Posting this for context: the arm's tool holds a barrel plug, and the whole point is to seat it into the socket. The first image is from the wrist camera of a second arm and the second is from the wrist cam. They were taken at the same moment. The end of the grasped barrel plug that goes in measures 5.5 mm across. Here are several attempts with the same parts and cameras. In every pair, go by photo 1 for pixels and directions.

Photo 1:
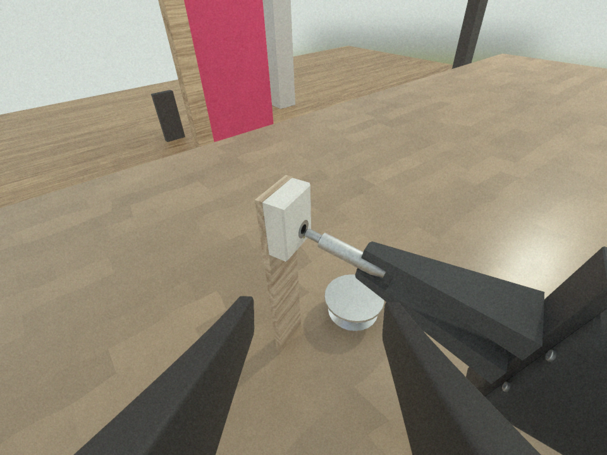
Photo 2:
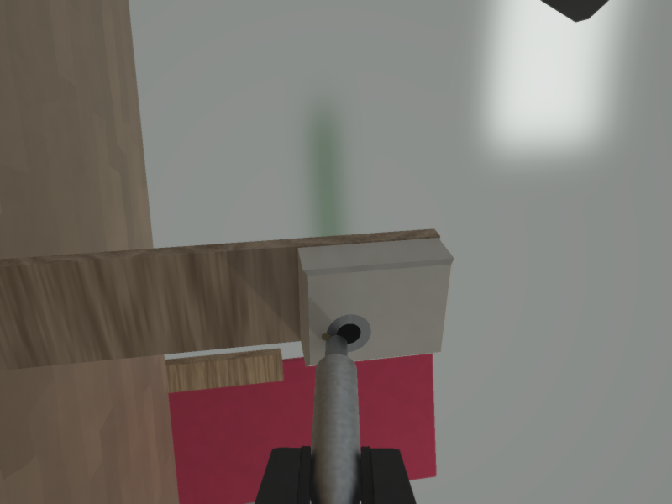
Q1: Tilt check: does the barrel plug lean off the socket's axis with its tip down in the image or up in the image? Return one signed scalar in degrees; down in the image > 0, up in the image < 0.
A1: -7

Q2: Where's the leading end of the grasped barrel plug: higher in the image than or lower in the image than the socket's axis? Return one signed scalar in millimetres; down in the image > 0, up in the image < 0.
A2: 1

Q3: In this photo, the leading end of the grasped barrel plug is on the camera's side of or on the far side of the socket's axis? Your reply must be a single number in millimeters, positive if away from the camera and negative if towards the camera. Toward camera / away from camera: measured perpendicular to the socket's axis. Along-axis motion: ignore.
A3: 4

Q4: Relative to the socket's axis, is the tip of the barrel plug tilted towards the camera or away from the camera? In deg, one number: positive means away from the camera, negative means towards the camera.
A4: -7

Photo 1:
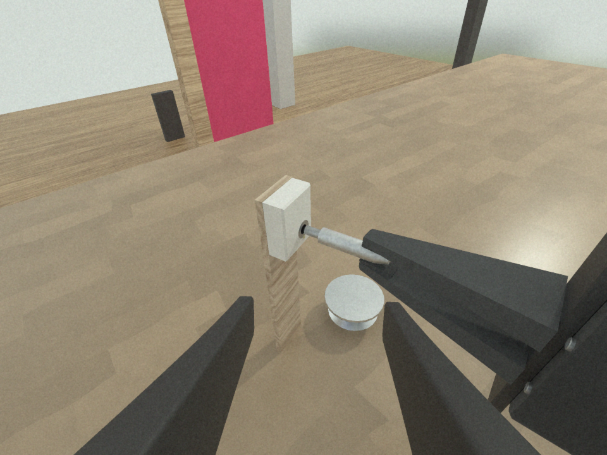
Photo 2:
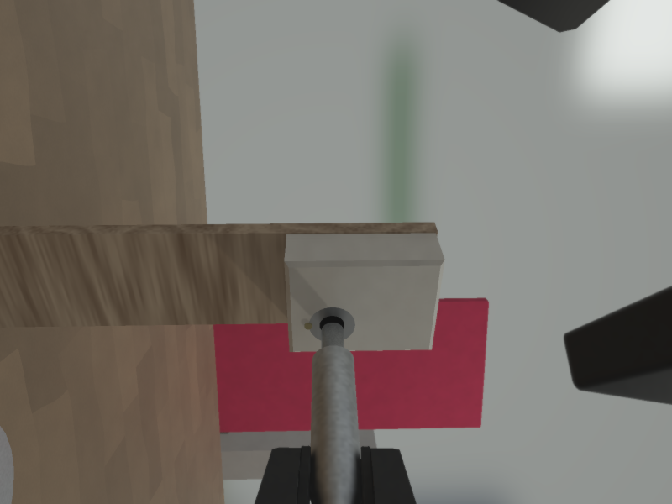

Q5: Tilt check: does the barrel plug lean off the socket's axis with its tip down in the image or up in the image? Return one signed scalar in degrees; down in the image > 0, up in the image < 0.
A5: 0

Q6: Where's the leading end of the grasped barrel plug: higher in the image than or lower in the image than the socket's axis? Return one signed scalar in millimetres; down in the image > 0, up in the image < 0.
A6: 0

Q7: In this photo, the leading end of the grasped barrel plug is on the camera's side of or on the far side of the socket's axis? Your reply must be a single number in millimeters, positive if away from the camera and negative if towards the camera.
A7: 0

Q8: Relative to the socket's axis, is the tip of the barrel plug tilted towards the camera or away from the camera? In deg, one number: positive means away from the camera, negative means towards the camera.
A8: -1

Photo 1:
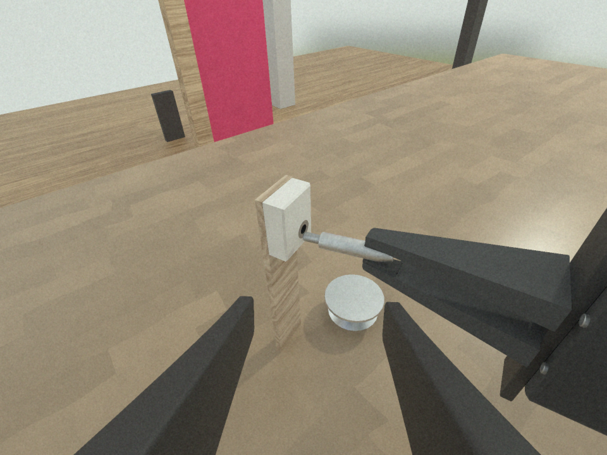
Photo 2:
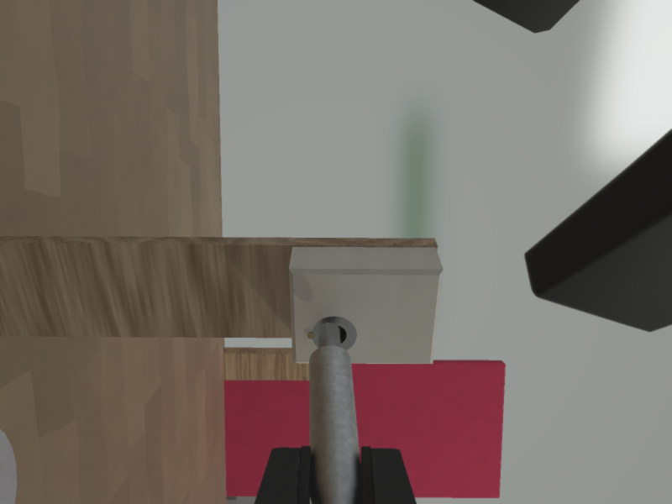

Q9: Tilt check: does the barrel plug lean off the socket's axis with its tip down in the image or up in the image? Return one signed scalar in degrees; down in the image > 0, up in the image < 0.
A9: 7

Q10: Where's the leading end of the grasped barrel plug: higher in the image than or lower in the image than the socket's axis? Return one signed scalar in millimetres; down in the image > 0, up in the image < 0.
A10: 4

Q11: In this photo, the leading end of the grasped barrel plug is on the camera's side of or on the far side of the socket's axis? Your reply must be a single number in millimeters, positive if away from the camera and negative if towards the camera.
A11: -2

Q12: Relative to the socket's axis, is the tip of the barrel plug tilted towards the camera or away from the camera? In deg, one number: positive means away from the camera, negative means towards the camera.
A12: -3

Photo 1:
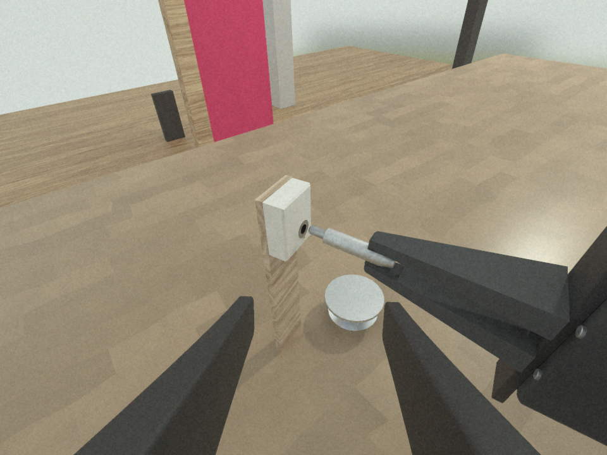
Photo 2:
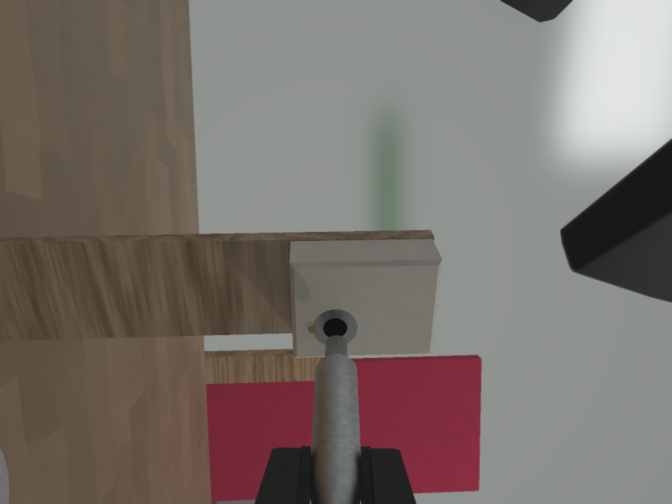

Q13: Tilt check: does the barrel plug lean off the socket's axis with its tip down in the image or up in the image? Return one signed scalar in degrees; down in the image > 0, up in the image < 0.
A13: -2

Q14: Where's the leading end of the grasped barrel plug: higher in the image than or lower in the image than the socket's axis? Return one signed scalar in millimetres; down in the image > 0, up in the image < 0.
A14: -1

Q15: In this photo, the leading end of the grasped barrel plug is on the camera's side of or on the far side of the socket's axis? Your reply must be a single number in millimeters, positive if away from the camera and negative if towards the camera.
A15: 1

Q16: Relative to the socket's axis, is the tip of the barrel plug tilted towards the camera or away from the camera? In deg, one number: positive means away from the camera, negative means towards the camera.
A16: -2
